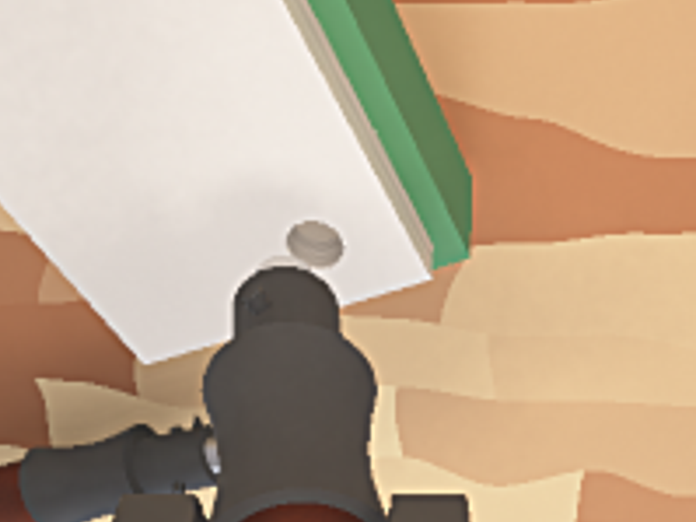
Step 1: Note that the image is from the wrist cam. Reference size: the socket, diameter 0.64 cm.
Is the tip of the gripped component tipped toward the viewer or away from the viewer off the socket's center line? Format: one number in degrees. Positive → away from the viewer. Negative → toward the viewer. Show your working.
If it were straight, the gripped component would be seen about 42° from end-on
It's seen about 34° from end-on
Its rear end leans 42 - 34 = 8° toward the viewer, so its tip points away from the viewer
Answer: +8

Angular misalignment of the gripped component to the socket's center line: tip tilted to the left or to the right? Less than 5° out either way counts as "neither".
Left

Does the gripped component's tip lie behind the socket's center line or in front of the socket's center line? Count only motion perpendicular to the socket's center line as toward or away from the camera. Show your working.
Tip at (284, 280), socket at (315, 245)
Gap along the axis ≈ 16.9 mm
Pushed straight in, it lands at (302, 171)
Its miss has a component of 69.9 px toward the viewer
Scale that way ≈ 7.59 px/mm
Offset = 69.9 / 7.59 = 9.2 mm
Answer: In front

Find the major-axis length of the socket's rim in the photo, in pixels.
58

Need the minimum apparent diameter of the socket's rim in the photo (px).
45

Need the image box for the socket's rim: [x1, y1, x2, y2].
[286, 221, 343, 268]
